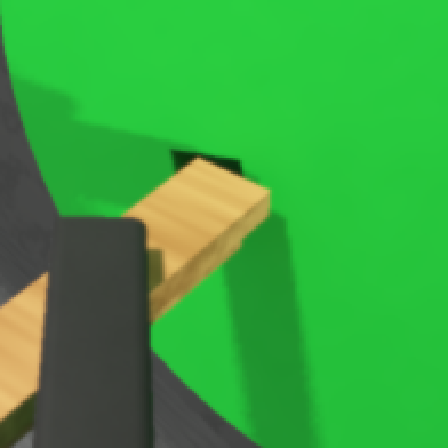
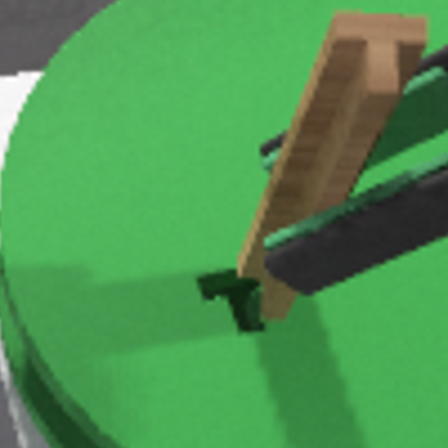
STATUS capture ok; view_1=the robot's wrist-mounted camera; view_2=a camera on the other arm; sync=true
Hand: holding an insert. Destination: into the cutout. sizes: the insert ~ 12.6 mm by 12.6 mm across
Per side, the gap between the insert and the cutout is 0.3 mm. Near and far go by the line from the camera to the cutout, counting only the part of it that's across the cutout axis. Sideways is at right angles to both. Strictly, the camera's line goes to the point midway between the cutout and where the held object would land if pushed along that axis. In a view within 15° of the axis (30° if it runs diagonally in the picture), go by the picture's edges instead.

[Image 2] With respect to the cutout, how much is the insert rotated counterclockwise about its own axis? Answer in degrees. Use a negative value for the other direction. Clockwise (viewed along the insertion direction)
-16.9
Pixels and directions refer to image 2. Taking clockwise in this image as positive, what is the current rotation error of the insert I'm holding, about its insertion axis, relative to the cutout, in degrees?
+16.9°
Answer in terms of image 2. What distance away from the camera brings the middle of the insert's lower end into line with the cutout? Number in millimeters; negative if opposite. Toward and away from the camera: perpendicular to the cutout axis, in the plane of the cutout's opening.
-3.0
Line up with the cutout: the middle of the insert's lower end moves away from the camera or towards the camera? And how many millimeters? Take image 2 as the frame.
Towards, 3.0 mm
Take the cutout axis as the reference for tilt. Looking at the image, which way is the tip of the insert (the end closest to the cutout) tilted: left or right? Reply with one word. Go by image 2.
left
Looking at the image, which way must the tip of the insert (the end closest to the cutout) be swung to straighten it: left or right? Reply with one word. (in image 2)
right
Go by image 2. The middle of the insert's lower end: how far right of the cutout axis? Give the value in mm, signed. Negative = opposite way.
+4.7
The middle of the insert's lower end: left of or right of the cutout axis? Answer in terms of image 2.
Right
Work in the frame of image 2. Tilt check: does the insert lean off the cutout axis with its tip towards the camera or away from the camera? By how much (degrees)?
Away, 2.7 degrees
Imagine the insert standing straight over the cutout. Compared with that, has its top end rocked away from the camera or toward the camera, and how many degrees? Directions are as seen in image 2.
Toward the camera, 2.7 degrees.
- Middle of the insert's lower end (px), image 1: (231, 208)
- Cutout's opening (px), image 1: (211, 195)
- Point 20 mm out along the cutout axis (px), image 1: (124, 256)
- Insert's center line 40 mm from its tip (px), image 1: (42, 365)
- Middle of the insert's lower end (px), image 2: (273, 289)
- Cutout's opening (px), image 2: (241, 300)
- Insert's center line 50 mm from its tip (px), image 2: (342, 138)
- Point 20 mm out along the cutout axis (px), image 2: (261, 242)
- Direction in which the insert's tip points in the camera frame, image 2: [-0.01, 0.35, 0.94]
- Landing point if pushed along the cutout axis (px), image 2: (270, 295)
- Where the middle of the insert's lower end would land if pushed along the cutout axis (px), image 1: (241, 201)
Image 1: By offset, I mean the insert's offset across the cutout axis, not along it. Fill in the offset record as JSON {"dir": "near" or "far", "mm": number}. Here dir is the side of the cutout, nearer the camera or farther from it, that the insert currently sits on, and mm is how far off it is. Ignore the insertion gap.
{"dir": "near", "mm": 4.4}
